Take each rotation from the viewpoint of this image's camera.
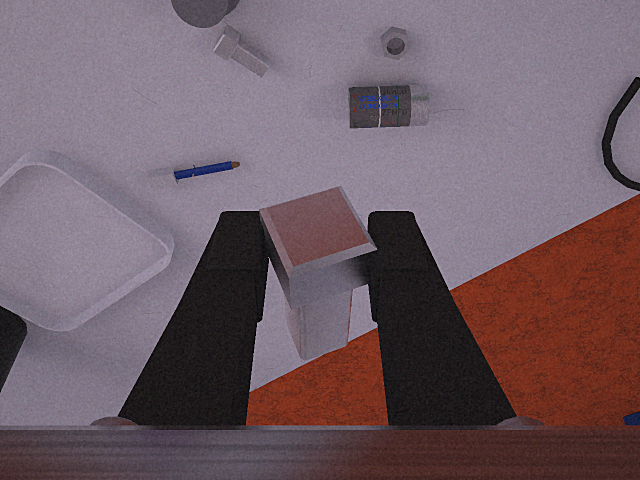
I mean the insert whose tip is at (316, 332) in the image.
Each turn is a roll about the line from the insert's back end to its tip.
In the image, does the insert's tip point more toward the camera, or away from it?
away
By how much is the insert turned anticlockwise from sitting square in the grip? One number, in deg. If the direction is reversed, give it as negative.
21
